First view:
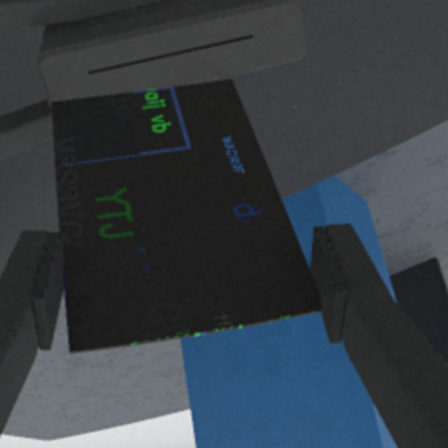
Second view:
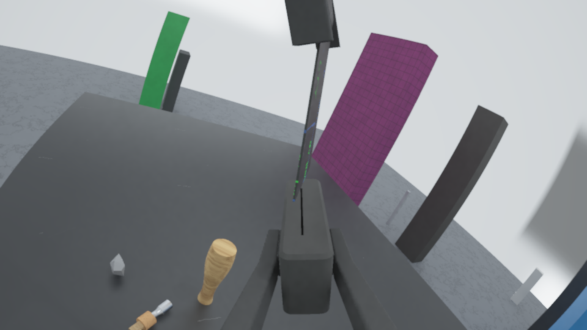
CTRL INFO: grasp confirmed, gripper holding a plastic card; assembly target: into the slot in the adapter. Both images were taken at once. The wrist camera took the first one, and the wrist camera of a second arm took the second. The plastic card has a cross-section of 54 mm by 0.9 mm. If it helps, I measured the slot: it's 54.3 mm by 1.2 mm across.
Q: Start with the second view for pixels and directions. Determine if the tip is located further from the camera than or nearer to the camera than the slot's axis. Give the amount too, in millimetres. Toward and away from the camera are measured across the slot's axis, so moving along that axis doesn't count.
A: nearer, 10.0 mm
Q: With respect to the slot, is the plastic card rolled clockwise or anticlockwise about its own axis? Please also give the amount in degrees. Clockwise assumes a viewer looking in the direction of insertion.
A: clockwise, 9 degrees
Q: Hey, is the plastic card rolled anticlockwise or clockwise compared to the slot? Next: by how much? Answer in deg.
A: clockwise, 9 degrees
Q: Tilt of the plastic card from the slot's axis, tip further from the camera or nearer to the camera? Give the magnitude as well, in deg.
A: nearer, 4 degrees
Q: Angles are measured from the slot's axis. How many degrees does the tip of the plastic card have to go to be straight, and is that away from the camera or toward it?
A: 4°, away from the camera
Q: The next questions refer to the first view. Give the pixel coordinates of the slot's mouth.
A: (170, 54)
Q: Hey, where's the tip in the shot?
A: (142, 91)
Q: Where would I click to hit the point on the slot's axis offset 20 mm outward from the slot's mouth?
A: (175, 82)
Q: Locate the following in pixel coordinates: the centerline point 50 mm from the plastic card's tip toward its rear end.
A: (170, 212)
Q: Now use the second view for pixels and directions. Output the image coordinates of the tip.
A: (302, 181)
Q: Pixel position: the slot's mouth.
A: (301, 207)
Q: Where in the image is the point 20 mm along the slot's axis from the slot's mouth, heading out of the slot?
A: (301, 173)
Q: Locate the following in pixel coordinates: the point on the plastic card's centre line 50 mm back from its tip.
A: (319, 77)
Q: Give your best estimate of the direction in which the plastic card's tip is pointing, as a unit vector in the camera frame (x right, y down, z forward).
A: [-0.15, 0.95, 0.26]
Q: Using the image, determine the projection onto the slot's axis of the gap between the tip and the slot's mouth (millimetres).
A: 19.8 mm
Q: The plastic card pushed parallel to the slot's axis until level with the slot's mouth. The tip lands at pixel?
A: (303, 216)
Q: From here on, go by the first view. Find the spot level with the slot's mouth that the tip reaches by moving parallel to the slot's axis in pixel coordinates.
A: (140, 63)
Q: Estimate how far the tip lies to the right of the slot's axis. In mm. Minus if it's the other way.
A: -9.9
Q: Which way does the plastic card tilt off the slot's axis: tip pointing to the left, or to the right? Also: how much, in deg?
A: left, 5 degrees
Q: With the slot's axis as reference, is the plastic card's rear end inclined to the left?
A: no
